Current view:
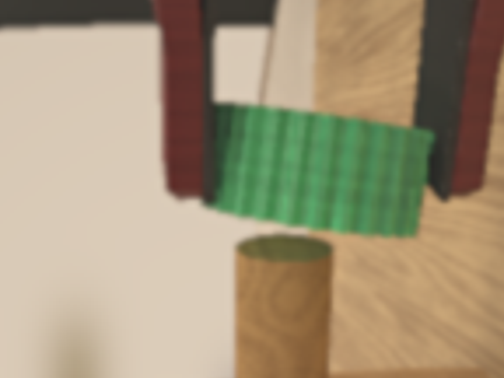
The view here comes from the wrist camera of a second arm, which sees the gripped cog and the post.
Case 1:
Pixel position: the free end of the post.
(284, 247)
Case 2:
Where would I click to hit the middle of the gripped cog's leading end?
(308, 217)
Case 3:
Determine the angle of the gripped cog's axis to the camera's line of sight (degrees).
84
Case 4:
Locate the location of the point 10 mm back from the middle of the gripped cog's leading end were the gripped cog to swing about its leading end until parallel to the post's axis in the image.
(311, 142)
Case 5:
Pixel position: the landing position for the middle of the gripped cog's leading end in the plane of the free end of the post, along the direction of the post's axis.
(307, 258)
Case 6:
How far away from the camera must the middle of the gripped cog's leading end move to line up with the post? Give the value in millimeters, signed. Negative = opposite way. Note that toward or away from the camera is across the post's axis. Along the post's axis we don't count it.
4.5
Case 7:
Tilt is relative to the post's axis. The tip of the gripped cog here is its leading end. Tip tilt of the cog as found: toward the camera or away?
As found, the tip is tilted 10° toward the camera.
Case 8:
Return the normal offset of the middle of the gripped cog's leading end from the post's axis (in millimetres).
5.5
